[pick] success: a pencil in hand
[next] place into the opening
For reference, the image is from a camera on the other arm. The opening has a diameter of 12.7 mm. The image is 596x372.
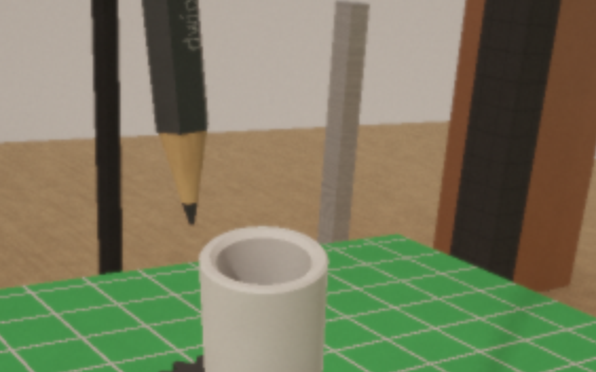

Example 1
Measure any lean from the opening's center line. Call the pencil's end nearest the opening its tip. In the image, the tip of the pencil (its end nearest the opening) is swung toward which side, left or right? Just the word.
right
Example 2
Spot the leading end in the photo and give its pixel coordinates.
(191, 224)
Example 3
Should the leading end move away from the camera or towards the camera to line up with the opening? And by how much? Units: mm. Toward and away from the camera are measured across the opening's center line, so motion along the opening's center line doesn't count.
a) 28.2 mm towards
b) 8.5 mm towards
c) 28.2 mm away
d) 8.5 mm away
b
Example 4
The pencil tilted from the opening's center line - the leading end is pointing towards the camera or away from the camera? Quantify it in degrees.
towards, 10.4°
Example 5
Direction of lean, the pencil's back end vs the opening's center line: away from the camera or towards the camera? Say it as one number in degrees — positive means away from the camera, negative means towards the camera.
+10.4
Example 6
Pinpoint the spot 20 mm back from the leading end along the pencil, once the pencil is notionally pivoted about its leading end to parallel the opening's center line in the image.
(184, 81)
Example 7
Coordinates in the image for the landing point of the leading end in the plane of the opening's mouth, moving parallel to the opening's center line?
(191, 225)
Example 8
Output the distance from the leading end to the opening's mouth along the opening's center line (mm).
0.2 mm
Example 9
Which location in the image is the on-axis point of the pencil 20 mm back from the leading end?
(177, 73)
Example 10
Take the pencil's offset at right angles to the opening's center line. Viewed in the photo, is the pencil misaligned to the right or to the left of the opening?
Left
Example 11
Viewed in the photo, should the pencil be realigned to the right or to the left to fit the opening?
Right
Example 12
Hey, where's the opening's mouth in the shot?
(264, 256)
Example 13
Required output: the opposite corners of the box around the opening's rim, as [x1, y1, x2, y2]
[215, 232, 311, 281]
